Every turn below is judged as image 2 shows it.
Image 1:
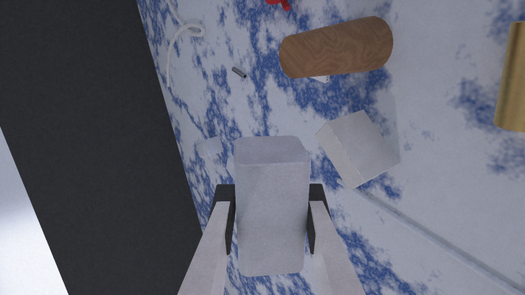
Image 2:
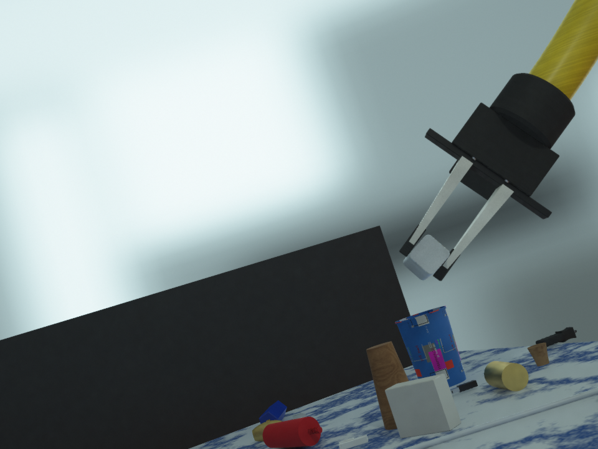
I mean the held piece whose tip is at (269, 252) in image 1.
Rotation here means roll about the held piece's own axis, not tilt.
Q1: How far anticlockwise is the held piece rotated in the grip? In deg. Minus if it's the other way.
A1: -6
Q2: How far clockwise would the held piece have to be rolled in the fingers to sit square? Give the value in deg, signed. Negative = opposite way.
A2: -6
